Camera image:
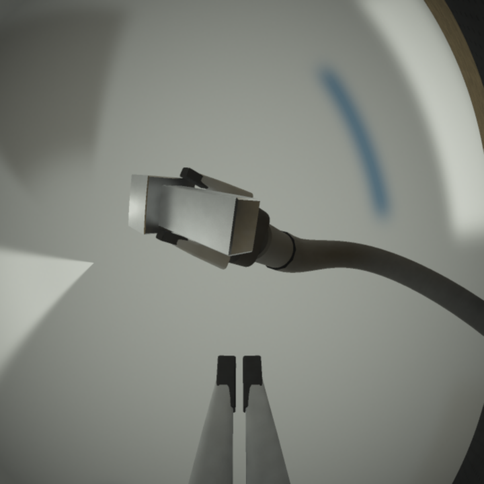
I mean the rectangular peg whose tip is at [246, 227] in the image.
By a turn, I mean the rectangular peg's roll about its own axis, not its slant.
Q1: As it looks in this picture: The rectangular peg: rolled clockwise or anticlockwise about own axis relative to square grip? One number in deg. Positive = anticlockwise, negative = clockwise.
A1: 19
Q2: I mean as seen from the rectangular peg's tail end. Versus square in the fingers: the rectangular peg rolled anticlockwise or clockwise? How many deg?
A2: clockwise, 19°
